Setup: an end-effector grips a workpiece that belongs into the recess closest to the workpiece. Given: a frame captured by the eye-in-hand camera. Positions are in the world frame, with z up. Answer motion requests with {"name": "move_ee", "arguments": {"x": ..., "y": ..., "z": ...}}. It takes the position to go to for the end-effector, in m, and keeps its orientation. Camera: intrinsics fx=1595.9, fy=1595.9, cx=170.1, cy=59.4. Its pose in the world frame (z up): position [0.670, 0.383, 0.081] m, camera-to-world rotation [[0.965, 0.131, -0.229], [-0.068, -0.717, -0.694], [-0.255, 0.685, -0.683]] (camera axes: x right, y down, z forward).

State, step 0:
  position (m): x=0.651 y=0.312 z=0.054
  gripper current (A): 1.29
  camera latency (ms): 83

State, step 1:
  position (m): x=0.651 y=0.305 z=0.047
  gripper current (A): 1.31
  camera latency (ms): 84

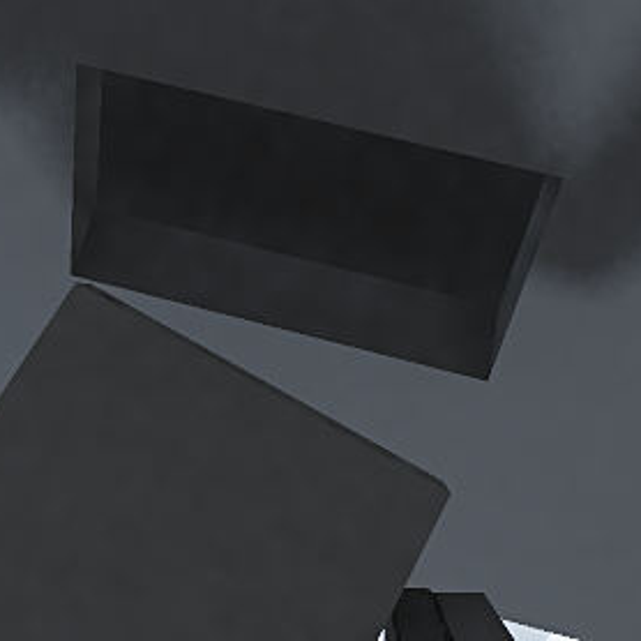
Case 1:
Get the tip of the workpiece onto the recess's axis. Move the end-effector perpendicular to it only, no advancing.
{"name": "move_ee", "arguments": {"x": 0.651, "y": 0.310, "z": 0.047}}
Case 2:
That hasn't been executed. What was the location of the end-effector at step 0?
x=0.651 y=0.312 z=0.054
